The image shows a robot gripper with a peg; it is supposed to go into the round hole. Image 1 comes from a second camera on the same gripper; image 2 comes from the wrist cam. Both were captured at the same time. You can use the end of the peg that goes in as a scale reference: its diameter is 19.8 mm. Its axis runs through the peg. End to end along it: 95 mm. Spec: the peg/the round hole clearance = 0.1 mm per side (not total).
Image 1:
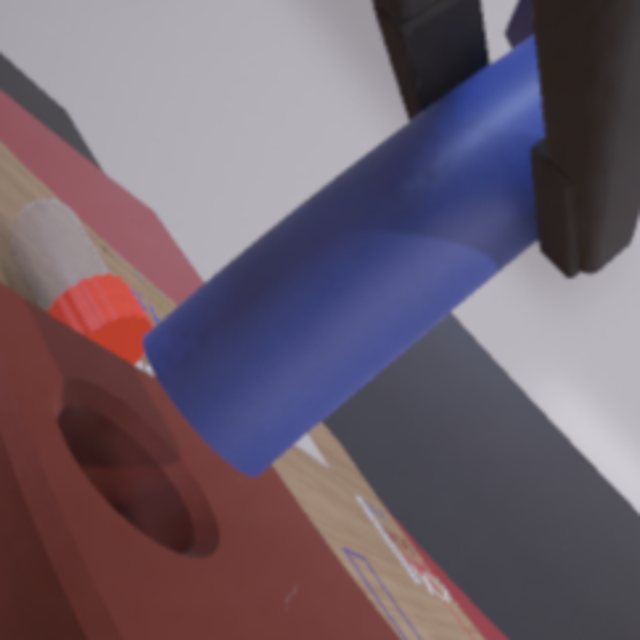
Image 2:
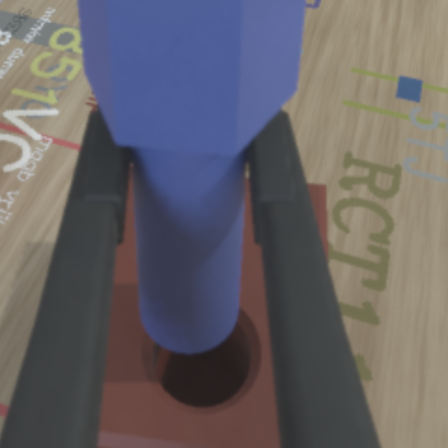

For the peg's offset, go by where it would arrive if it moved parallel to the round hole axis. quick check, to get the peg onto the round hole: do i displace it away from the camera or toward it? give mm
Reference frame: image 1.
toward the camera, 5.2 mm
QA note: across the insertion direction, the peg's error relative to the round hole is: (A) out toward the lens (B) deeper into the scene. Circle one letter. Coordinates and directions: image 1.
B
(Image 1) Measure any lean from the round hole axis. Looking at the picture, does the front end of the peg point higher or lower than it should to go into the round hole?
higher
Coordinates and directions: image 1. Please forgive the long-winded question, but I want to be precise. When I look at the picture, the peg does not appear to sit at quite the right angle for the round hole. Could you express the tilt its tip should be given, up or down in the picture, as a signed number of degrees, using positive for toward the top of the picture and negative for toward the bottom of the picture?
-3°
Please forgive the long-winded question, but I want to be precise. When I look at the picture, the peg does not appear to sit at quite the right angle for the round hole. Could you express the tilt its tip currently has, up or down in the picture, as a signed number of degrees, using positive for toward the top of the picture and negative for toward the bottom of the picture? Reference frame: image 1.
+3°
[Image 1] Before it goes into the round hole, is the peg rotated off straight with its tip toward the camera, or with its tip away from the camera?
It's rotated with its tip toward the camera.
